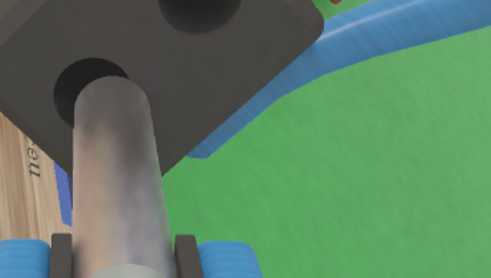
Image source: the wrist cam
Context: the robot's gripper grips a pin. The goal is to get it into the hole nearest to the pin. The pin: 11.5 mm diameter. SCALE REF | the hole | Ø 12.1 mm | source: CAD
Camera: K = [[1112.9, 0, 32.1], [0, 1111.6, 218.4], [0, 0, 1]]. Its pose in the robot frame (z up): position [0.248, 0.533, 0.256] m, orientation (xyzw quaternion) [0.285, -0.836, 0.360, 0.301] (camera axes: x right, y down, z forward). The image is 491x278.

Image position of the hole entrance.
[93, 96]
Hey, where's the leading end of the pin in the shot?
[112, 112]
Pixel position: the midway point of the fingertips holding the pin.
[122, 259]
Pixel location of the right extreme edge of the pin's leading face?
[149, 110]
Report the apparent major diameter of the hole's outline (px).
80 px
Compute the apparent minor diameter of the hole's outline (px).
75 px
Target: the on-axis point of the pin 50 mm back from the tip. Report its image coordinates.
[123, 265]
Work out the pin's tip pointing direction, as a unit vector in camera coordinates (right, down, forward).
[0.04, -0.43, 0.90]
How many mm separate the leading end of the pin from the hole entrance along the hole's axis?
0.5 mm
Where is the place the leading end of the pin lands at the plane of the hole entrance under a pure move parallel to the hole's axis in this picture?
[111, 111]
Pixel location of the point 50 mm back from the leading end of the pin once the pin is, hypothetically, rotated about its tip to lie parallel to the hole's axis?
[123, 265]
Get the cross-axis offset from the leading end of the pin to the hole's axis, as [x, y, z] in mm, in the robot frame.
[3.7, 0.2, -0.6]
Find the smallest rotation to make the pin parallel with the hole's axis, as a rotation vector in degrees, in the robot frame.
[0, 0, 0]
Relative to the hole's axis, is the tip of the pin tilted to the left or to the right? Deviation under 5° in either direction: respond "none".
none
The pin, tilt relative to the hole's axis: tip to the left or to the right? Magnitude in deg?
0°
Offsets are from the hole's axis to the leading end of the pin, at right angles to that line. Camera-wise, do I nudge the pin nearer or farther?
nearer
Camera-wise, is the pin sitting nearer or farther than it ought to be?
farther
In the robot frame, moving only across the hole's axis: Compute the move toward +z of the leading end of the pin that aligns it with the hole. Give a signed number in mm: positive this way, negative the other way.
-0.6
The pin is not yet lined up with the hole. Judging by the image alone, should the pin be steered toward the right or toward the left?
Toward the left
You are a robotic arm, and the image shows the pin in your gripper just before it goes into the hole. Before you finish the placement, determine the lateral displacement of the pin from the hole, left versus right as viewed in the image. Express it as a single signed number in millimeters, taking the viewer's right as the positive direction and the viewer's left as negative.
+2.7 mm
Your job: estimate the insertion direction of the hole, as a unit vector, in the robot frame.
[0.00, -0.96, -0.29]
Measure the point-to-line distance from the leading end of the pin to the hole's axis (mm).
3.7 mm
